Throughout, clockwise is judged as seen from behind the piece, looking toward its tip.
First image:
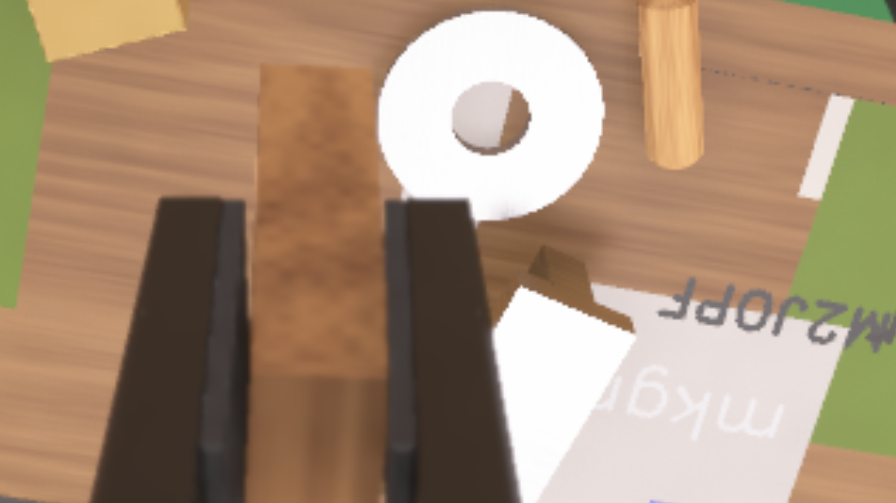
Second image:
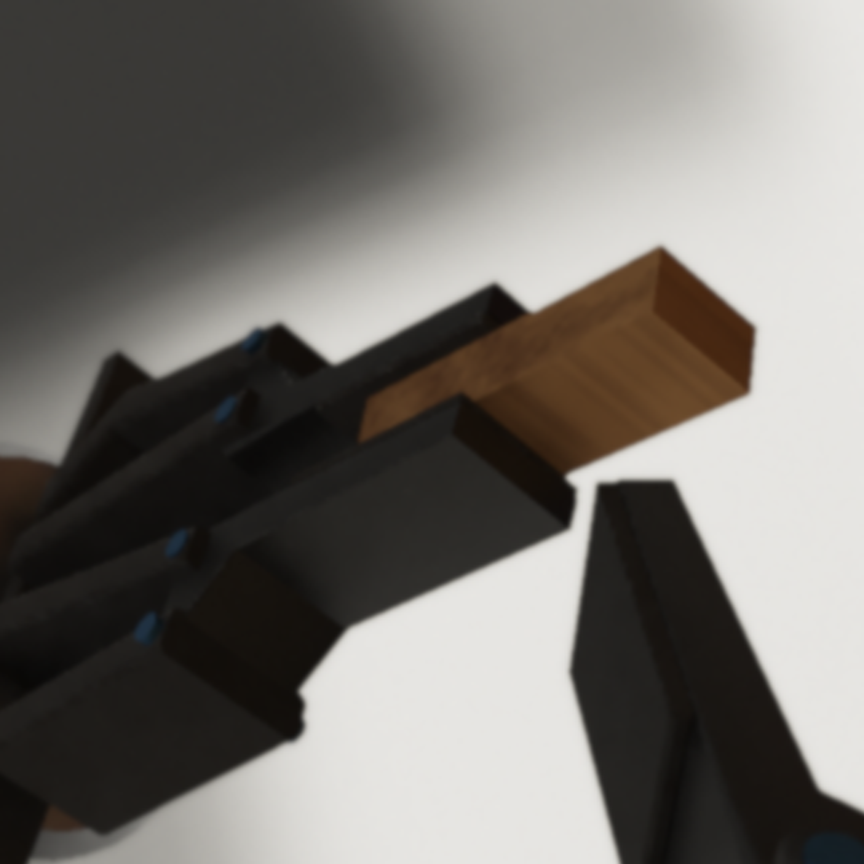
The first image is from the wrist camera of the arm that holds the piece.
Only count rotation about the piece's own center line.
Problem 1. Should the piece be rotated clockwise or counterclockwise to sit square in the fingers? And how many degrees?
counterclockwise, 4°
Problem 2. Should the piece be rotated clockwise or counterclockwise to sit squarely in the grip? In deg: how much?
counterclockwise, 4°
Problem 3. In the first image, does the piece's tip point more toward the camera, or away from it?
away
